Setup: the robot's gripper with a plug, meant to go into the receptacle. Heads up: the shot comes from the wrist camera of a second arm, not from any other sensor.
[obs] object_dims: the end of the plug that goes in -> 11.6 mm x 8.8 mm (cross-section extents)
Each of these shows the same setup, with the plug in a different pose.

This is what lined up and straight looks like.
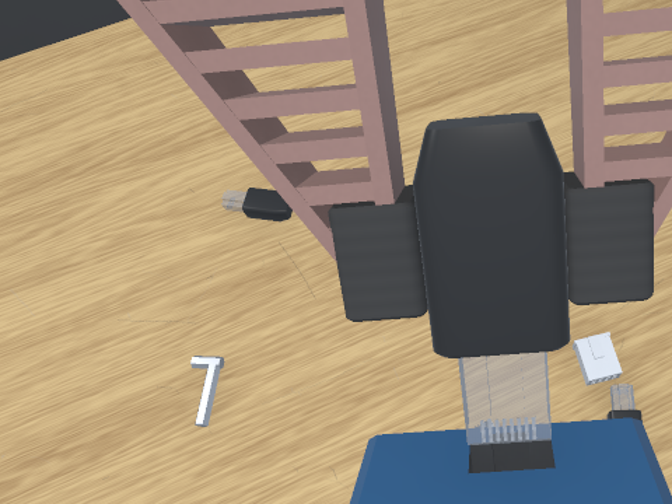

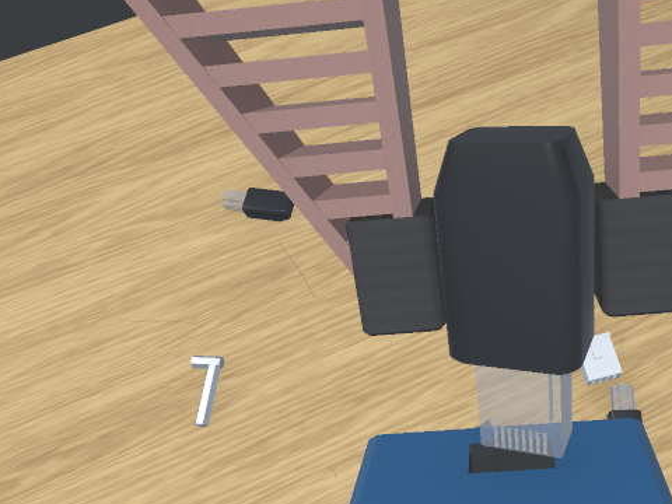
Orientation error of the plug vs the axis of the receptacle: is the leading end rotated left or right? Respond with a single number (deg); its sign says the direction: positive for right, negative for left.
-1

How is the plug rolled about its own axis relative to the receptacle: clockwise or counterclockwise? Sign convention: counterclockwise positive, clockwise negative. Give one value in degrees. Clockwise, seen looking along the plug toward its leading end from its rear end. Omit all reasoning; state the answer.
-19

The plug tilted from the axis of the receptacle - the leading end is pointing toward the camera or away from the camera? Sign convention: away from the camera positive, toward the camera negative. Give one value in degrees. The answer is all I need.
+3

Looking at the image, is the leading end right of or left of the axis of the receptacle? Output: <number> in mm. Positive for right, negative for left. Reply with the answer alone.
+3

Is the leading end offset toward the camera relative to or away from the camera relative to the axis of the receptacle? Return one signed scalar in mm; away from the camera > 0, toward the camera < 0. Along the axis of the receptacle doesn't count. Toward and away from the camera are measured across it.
0

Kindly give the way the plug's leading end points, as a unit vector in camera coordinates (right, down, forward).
[0.07, 0.92, 0.40]

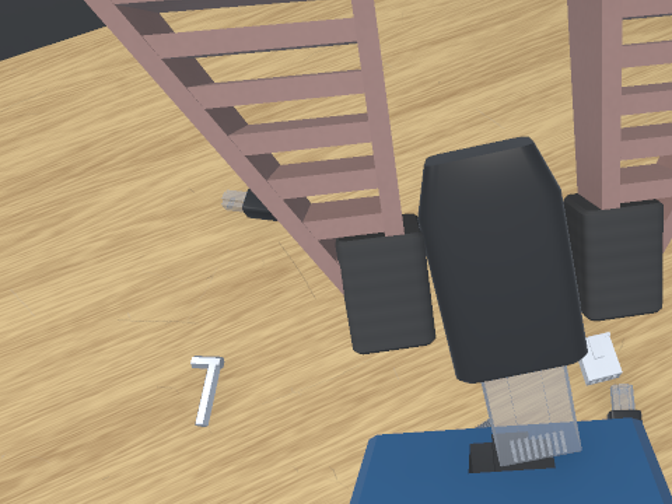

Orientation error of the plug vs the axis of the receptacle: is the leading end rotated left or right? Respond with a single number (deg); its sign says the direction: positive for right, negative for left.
+7

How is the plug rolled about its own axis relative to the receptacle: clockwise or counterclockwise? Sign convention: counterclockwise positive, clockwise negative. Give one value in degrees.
+3

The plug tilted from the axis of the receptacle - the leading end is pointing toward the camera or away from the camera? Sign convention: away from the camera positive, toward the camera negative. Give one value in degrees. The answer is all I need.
-1

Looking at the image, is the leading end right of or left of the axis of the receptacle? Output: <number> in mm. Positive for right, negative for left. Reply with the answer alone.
+4

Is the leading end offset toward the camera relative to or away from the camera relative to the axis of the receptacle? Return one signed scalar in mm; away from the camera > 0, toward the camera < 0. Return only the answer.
0

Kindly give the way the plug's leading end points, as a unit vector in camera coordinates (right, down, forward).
[0.20, 0.93, 0.32]

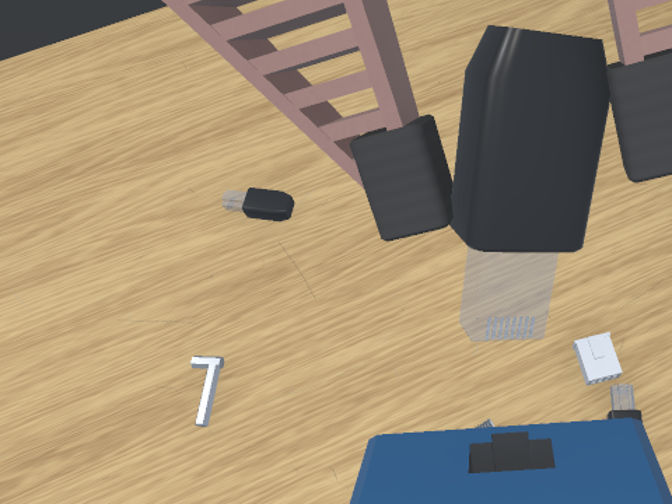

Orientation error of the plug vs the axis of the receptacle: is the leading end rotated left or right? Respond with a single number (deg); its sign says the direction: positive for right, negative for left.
-12

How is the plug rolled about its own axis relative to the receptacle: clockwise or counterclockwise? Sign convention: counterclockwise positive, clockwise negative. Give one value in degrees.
+19

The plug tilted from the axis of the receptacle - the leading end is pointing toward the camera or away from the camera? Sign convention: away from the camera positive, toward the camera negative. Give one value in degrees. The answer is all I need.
+1

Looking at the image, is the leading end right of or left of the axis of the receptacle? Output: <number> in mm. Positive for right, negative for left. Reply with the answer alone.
0

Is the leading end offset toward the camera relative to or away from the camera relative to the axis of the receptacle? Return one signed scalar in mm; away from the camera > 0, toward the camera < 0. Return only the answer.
+12

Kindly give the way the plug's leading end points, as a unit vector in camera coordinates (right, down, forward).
[-0.12, 0.92, 0.36]

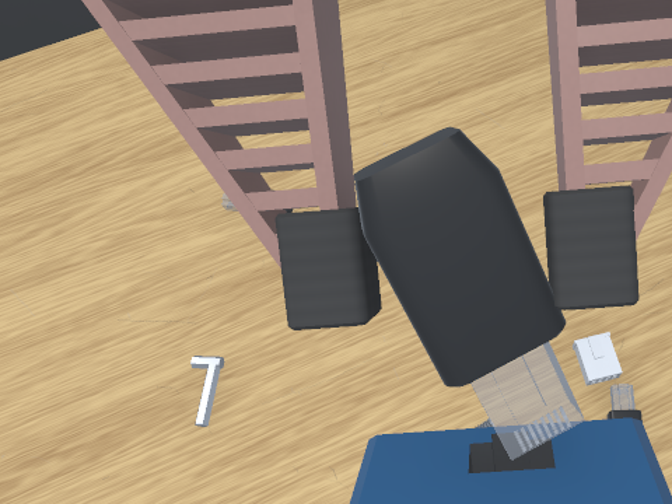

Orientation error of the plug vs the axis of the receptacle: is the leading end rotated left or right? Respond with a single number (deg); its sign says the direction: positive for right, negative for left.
+19

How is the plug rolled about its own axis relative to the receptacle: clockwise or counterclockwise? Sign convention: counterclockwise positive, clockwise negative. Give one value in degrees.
+14

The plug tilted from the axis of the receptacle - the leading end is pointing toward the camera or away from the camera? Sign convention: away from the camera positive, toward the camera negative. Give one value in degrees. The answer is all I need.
+2

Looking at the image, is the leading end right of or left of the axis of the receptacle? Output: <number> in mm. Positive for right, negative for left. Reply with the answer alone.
+5

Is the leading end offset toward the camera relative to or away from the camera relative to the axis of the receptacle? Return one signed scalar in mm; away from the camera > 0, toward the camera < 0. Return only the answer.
0

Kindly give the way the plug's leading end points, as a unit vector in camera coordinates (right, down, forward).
[0.41, 0.85, 0.34]

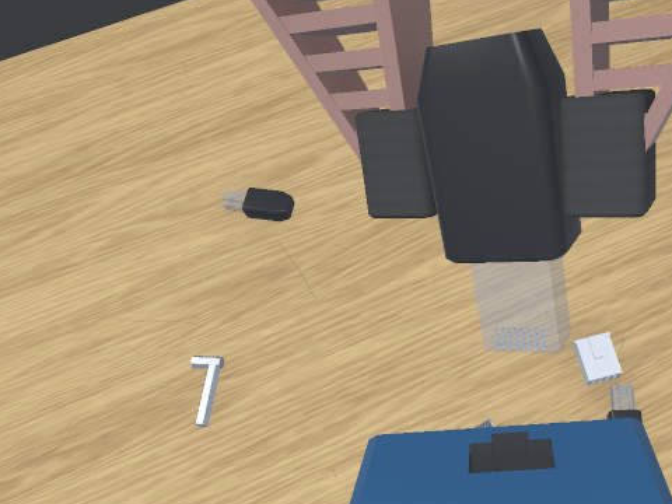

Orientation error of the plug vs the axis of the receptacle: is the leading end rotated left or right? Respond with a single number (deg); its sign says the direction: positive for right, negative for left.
+4

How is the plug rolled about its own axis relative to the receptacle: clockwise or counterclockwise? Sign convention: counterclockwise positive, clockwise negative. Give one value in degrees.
-20

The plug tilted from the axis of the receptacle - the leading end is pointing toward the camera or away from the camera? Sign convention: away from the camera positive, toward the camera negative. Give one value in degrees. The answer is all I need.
0

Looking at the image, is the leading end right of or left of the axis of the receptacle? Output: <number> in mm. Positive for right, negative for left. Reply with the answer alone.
+4

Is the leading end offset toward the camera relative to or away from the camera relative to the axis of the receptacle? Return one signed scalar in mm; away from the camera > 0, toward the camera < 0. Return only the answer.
+9

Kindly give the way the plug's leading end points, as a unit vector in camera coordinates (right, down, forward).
[0.16, 0.93, 0.34]

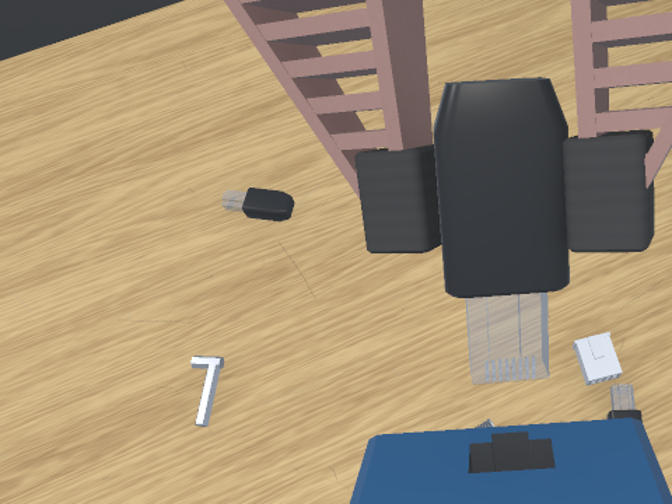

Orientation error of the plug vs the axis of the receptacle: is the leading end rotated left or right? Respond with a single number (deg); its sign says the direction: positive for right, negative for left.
-2

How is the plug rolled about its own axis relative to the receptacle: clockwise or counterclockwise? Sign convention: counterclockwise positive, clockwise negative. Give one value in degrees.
+5

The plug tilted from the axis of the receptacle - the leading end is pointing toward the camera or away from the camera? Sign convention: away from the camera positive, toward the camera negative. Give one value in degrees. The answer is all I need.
-1

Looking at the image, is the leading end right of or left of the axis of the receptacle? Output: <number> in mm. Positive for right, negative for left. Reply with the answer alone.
+1

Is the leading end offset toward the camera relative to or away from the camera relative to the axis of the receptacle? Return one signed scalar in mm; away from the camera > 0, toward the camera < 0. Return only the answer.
+10

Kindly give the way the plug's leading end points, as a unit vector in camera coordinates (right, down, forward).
[0.05, 0.94, 0.33]

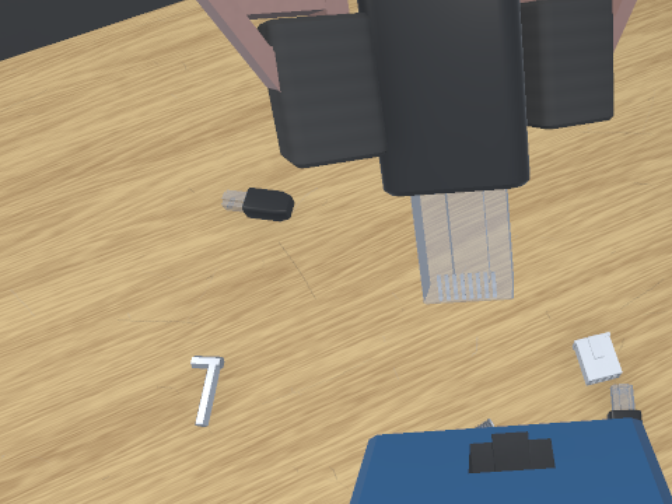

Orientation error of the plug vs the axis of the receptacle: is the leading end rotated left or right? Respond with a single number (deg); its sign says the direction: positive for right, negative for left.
0

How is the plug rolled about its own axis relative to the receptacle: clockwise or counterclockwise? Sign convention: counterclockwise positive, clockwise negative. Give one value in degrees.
-3

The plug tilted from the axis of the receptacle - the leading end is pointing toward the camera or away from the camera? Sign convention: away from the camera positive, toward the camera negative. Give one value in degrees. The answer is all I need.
0

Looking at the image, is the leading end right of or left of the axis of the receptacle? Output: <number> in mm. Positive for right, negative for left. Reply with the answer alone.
-4

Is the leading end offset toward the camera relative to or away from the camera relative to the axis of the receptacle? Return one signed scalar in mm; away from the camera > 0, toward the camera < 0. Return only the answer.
+2

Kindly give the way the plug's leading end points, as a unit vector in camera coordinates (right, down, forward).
[0.09, 0.93, 0.35]
